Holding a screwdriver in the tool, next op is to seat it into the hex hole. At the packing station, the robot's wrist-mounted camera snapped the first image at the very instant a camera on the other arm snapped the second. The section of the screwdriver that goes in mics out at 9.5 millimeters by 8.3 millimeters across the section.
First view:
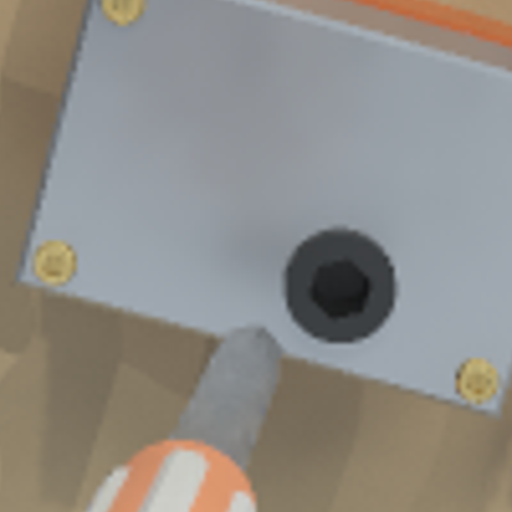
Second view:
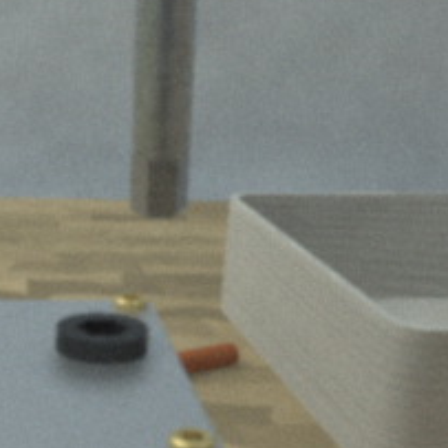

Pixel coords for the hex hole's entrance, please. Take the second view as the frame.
(102, 327)
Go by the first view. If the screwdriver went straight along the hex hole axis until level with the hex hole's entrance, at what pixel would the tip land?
(253, 311)
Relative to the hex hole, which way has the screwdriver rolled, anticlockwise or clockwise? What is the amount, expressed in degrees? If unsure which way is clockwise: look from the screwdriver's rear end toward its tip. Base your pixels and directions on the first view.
Clockwise, 3°
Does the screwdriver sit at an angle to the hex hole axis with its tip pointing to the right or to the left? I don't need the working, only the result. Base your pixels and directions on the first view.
Right
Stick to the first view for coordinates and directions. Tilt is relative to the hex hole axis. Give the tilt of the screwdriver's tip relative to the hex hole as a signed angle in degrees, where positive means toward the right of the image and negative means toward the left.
+5°
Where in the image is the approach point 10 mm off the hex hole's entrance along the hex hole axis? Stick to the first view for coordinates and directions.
(342, 305)
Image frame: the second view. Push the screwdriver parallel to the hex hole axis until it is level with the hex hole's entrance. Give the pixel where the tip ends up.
(149, 349)
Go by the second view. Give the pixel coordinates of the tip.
(158, 211)
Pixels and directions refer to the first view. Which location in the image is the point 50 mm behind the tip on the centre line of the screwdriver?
(214, 437)
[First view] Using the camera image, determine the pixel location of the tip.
(251, 353)
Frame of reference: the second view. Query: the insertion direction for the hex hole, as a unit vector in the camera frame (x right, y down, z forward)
[-0.01, 0.94, 0.34]
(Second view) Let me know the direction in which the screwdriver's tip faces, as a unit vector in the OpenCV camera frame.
[0.03, 0.91, 0.42]
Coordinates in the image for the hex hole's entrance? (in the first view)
(340, 289)
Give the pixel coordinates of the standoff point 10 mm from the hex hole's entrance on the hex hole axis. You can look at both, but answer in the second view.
(104, 275)
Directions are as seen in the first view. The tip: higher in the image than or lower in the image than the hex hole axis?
Lower
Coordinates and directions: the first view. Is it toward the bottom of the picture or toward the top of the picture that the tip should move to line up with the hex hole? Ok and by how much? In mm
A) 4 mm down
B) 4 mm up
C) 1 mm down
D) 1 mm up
B
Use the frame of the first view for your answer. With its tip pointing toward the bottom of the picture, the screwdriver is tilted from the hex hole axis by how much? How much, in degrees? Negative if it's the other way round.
4
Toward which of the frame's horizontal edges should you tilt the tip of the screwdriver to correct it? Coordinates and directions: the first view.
Toward the top edge
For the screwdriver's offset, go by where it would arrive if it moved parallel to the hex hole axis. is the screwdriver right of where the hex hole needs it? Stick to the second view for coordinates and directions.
yes
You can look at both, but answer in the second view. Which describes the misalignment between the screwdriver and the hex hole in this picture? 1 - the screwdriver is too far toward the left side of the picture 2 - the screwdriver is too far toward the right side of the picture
2
